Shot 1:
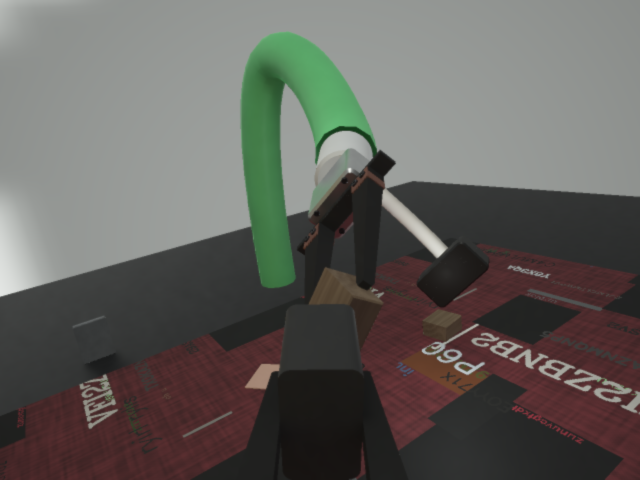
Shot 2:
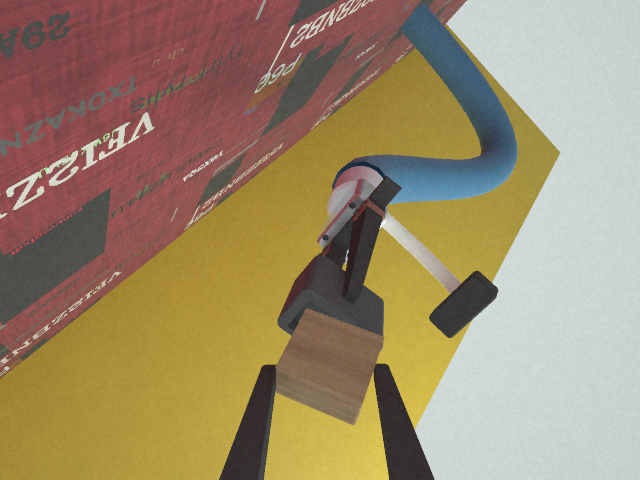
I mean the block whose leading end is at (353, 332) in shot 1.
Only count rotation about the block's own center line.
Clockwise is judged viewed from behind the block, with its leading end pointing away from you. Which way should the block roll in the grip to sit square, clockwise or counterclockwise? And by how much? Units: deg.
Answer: Counterclockwise, 6.7 degrees
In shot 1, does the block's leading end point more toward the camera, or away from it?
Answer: Toward
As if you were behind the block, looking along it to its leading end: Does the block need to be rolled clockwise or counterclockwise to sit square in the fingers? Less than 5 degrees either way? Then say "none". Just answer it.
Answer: Counterclockwise
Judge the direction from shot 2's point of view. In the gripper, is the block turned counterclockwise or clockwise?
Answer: Clockwise
